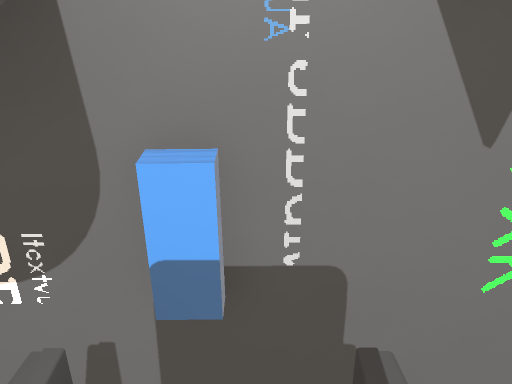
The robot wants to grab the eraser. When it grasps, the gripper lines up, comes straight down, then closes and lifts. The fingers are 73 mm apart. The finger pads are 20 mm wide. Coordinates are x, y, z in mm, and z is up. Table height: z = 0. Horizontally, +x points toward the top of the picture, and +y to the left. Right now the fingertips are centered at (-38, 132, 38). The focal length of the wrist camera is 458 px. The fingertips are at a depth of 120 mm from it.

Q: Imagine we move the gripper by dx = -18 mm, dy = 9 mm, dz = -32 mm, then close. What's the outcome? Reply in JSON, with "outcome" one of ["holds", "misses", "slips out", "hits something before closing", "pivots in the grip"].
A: {"outcome": "misses"}
